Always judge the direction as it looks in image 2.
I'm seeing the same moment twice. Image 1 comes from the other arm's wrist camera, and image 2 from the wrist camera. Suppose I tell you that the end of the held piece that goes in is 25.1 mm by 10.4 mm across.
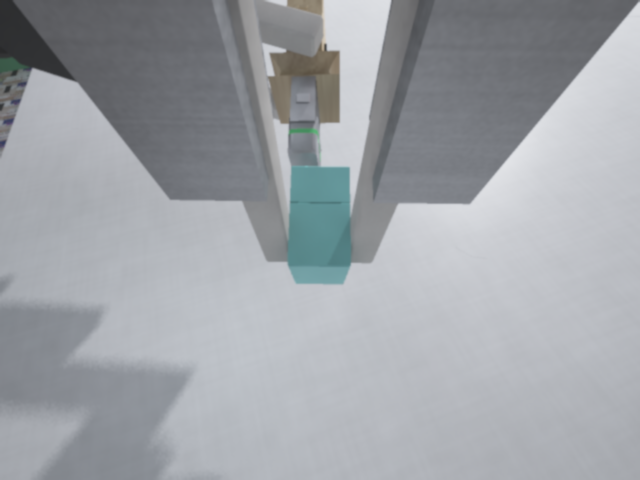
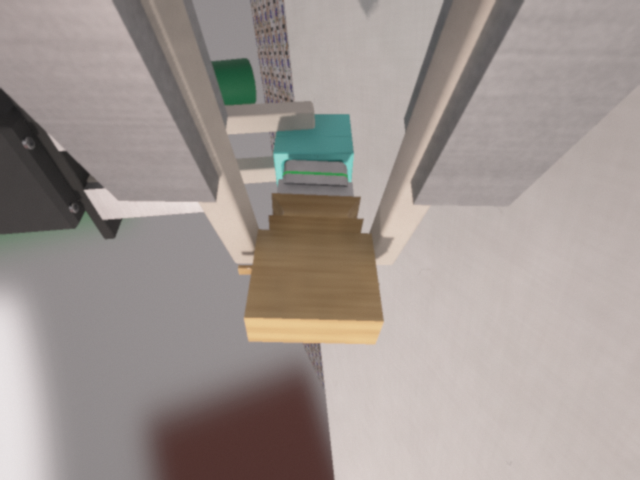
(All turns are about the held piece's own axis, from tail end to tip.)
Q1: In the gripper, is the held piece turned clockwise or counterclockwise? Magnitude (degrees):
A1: 2° clockwise
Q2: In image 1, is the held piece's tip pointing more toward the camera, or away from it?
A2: Toward
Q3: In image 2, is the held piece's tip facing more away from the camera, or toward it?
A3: Away
